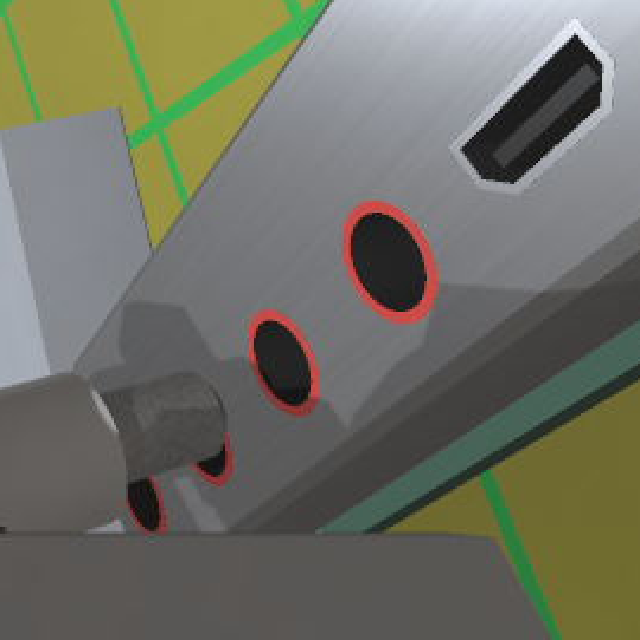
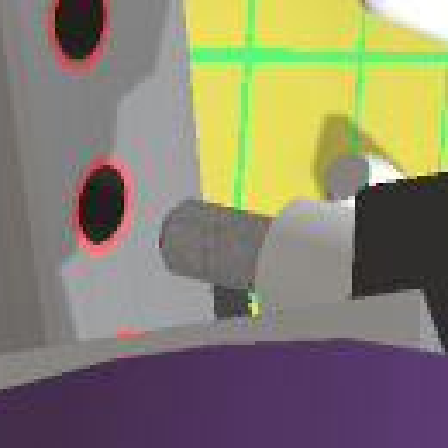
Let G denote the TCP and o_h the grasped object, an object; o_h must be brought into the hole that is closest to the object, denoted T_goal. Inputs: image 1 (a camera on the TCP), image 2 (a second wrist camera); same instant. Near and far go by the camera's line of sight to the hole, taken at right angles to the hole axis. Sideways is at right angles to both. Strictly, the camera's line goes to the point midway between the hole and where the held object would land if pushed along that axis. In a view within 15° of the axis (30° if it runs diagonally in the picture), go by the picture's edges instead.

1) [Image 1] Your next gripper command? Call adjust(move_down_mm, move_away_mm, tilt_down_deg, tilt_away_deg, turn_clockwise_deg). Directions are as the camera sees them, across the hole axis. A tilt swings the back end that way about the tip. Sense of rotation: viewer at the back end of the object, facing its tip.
adjust(-2.3, 1.5, 1, 4, 0)
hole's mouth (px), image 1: (281, 362)
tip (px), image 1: (206, 410)
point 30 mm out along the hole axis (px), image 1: (16, 441)
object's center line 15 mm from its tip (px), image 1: (74, 449)
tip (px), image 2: (174, 233)
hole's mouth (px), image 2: (102, 204)
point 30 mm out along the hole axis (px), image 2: (344, 240)
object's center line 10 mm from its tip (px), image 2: (255, 253)
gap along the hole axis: 10.9 mm
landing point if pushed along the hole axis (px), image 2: (89, 220)
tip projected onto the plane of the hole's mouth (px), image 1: (298, 382)

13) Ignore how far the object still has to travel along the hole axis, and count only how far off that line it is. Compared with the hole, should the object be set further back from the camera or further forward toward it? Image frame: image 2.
Further back
